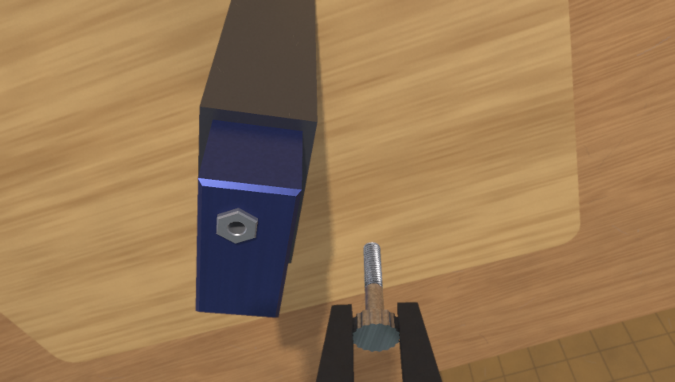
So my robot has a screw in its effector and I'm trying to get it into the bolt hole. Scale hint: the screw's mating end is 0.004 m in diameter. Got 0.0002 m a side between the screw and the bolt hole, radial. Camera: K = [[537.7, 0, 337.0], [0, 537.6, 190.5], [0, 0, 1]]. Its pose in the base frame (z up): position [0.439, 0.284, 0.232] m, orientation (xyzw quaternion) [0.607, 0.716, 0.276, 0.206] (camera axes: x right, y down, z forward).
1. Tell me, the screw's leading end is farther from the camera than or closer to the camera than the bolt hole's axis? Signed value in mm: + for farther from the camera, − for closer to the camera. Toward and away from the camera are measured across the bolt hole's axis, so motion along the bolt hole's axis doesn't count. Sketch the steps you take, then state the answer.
Tip at (371, 247), bolt hole at (236, 228)
Gap along the axis ≈ 10.4 mm
Pushed straight in, it lands at (368, 217)
Its miss has a component of 13.0 px closer to the camera
Scale that way ≈ 2.94 px/mm
Offset = 13.0 / 2.94 = 4.4 mm
=> -4.4
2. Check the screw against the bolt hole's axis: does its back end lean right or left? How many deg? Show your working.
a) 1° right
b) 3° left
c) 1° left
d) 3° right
Tip at (371, 247)
20 mm back along its center line: (375, 319)
If it were straight, that would be at (380, 319)
The difference has a component of 5.4 px left
At about 4.89 px/mm, that's 5.4 / 4.89 = 1.1 mm
Its back end leans asin(1.1 / 20) = 3° that way, so its tip points right
=> b
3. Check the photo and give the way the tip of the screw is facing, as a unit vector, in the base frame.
[-0.01, 0.05, -1.00]
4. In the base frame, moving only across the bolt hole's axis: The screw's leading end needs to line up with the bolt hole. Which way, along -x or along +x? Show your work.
Move right ≈ -32.3 mm, along [-0.13, 0.99, 0.00]
Move farther from the camera ≈ 4.4 mm, along [0.99, 0.13, 0.00]
x: -32.3 × -0.13 + 4.4 × 0.99 = 8.6 mm
=> +x
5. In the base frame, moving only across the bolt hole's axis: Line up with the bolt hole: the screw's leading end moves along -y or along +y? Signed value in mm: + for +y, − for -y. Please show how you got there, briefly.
Move right ≈ -32.3 mm, along [-0.13, 0.99, 0.00]
Move farther from the camera ≈ 4.4 mm, along [0.99, 0.13, 0.00]
y: -32.3 × 0.99 + 4.4 × 0.13 = -31.4 mm
=> -31.4
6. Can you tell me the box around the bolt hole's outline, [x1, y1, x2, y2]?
[227, 222, 245, 234]
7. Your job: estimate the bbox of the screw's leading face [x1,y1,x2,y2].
[363, 241, 380, 253]
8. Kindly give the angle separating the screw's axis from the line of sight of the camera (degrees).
46°
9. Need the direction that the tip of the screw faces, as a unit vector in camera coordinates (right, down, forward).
[0.01, -0.65, 0.76]
